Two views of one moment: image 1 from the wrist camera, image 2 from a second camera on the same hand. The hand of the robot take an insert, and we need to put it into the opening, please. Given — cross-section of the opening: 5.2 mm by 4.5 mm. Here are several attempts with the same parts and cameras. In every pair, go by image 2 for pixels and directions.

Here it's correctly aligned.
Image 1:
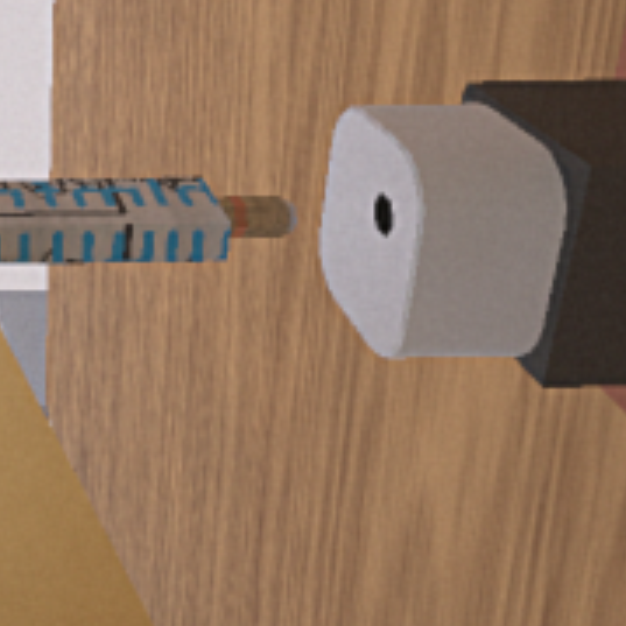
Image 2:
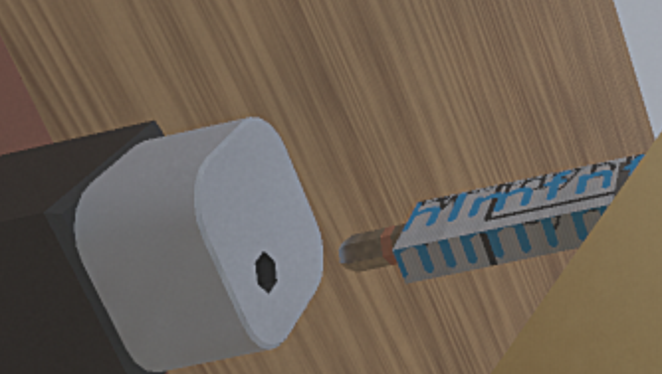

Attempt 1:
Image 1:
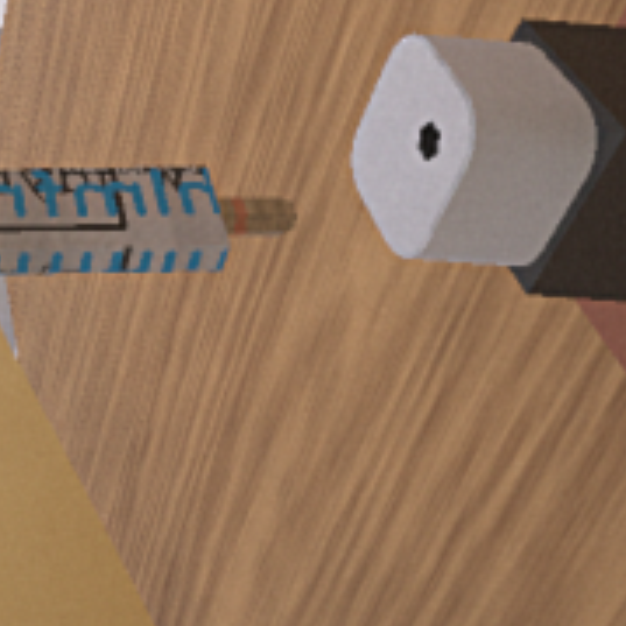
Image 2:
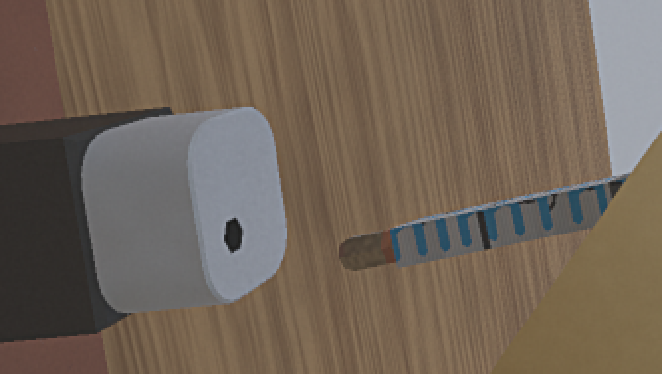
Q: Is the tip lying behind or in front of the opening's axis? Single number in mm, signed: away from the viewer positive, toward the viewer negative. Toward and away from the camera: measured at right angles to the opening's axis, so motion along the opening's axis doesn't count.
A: -15
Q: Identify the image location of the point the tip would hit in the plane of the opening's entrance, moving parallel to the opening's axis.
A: (166, 272)
